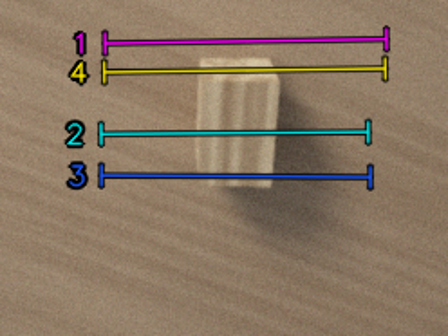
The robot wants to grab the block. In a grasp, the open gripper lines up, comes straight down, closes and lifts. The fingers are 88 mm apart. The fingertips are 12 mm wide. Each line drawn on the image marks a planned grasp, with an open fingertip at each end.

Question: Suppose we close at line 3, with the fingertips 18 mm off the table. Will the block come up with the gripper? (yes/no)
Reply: yes
